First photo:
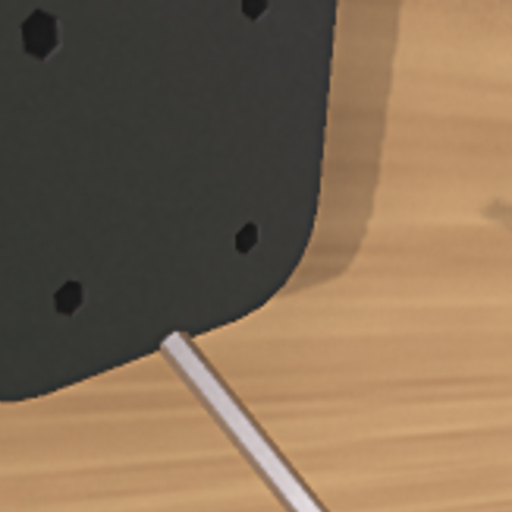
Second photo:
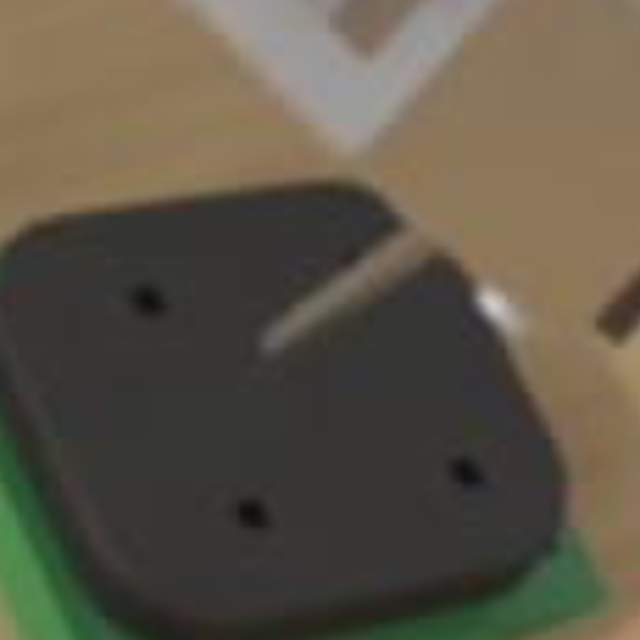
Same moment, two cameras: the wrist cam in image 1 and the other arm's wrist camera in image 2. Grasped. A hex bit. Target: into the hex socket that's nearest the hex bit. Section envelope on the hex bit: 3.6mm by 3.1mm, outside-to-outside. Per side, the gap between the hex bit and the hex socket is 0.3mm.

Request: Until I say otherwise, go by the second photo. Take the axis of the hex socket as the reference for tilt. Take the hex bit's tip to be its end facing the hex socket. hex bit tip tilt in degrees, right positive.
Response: -15
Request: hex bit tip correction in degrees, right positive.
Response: 15
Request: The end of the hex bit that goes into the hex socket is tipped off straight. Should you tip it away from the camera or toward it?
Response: toward
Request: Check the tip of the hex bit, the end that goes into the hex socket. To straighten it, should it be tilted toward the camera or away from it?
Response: Toward the camera
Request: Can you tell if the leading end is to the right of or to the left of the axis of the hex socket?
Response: left
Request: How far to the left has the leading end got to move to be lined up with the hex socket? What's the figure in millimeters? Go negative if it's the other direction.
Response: -5.7
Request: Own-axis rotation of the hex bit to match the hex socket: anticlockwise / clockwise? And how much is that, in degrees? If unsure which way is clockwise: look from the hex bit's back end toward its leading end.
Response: Can't tell exactly from this view: probably between 9 degrees clockwise and 21 degrees anticlockwise. A closer look or another angle would help.
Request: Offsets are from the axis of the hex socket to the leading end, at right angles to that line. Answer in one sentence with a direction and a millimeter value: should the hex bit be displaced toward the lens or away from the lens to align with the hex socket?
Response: It should be displaced 3.8 mm toward the lens.
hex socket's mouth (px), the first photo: x=70, y=298
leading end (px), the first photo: x=171, y=340
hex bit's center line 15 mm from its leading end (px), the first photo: x=263, y=455
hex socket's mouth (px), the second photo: x=254, y=513
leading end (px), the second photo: x=276, y=344
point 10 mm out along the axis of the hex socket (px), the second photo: x=285, y=455
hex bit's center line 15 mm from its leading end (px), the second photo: x=347, y=293
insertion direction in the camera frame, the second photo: [-0.36, 0.43, 0.83]
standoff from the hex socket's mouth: 19.1 mm
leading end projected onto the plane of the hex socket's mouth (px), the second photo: x=218, y=461
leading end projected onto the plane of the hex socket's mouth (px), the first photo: x=55, y=245
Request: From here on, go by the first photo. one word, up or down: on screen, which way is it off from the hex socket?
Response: up
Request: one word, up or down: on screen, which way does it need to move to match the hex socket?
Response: down
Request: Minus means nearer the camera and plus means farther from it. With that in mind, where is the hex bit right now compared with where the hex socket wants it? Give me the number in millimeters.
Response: -5.8 mm
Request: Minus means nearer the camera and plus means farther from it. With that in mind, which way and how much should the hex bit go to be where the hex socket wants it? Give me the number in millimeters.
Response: +5.8 mm
